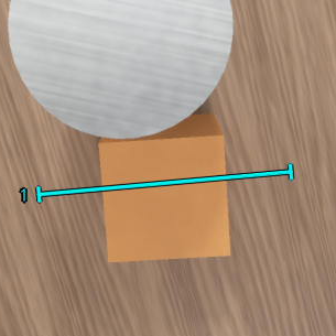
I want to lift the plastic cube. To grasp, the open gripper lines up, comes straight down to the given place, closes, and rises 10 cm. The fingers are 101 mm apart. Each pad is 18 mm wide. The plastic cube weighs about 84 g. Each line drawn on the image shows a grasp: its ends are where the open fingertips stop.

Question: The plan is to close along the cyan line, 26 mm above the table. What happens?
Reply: It's held firmly, and lifts cleanly.
